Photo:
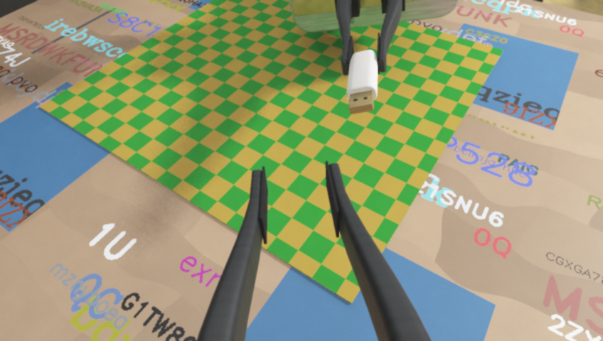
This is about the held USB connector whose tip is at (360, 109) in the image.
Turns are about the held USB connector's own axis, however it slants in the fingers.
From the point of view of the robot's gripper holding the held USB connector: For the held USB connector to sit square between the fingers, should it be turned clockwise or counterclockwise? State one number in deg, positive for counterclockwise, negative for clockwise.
+7
